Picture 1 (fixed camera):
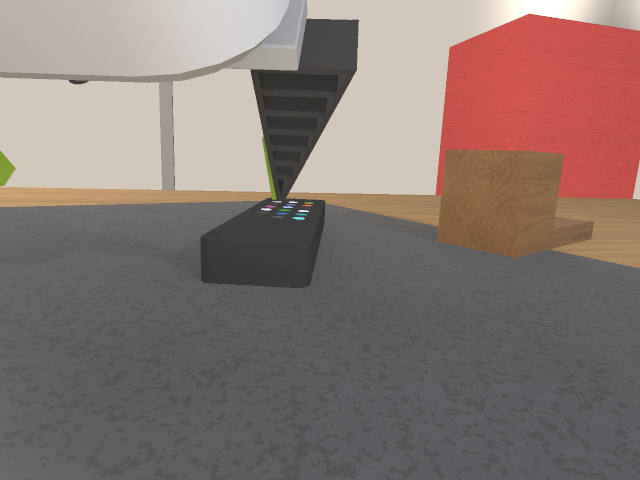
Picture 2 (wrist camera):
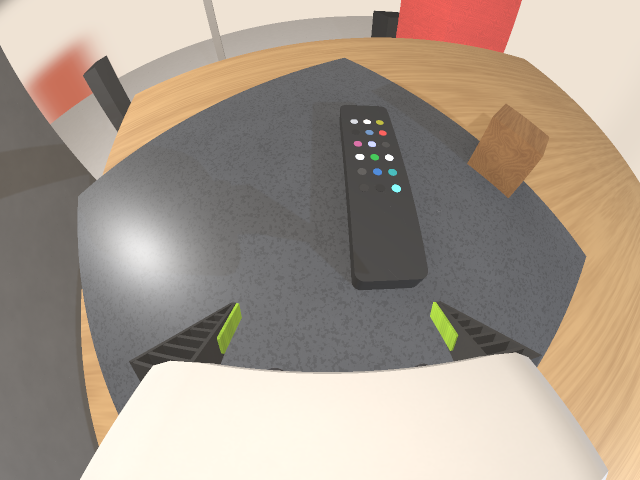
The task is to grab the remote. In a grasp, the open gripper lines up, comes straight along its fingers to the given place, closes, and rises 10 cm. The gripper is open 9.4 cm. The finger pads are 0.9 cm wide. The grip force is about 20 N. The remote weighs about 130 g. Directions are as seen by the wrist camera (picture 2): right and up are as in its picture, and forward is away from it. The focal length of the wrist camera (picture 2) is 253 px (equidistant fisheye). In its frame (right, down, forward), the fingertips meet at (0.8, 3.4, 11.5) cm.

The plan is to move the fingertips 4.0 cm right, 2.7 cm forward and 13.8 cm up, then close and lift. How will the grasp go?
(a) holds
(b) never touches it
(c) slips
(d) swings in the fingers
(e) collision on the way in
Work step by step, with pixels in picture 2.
Open fingertips: (321, 81) and (453, 93)
Their height above the table: 8.0 cm
Way in: clear.
Between the pads: nothing. They close 8.2 cm to the side of it.
Answer: b
